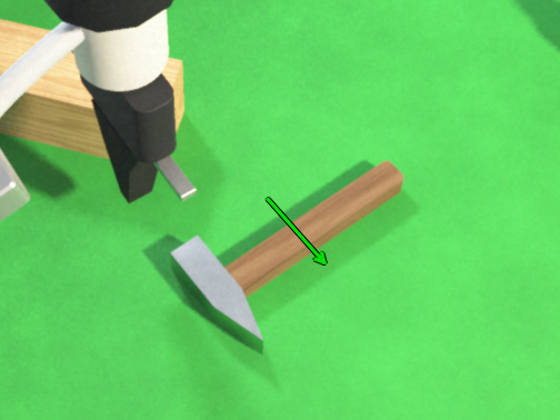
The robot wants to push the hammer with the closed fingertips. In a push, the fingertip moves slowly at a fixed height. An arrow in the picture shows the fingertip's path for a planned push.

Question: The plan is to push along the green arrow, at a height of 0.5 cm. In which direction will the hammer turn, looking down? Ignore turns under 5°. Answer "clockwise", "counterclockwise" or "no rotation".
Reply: clockwise
